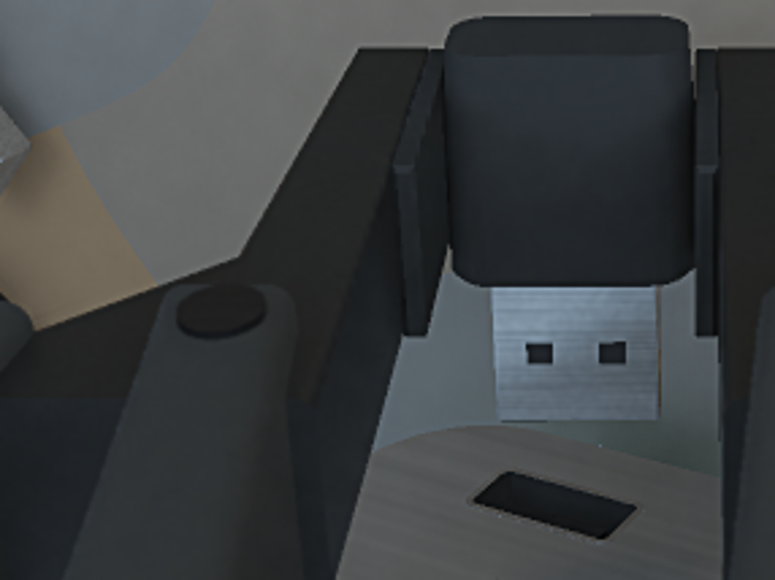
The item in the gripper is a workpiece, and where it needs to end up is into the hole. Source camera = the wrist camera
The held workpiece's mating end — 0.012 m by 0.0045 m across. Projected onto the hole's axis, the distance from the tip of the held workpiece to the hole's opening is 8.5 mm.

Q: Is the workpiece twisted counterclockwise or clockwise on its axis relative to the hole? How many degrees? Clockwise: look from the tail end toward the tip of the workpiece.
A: counterclockwise, 29.9 degrees
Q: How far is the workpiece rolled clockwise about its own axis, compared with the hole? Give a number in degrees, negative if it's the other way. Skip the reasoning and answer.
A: -29.9
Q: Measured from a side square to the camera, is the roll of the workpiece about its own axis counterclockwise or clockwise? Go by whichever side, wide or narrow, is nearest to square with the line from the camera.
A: clockwise
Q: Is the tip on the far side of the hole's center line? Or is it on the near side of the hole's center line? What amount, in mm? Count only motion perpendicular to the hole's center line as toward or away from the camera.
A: near side, 0.6 mm
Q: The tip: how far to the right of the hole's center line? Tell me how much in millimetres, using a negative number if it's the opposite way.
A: 2.7
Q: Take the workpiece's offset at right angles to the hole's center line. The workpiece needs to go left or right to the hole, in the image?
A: Left
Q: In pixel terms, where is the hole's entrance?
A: (553, 504)
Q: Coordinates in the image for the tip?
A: (580, 406)
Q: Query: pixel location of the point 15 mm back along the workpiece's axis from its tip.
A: (574, 223)
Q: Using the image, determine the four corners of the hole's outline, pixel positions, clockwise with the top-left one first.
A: (469, 502), (506, 470), (639, 506), (604, 541)
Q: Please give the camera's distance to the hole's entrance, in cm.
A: 14.4 cm
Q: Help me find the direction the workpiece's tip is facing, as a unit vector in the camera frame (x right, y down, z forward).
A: [0.01, 0.95, 0.32]
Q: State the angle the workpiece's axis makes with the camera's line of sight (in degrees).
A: 59.5 degrees
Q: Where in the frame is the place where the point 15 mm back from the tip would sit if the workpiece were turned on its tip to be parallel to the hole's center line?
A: (562, 223)
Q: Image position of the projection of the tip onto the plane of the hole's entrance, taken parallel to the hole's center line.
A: (590, 504)
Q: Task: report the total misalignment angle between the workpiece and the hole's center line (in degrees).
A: 3.3 degrees
